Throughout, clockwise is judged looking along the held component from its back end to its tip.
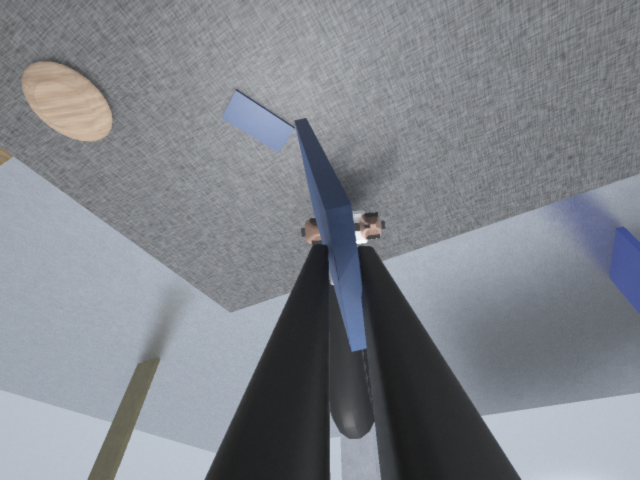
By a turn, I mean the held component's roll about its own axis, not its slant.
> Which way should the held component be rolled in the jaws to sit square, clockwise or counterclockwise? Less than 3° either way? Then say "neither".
Clockwise
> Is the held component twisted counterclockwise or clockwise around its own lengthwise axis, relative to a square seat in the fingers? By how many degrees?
12° counterclockwise
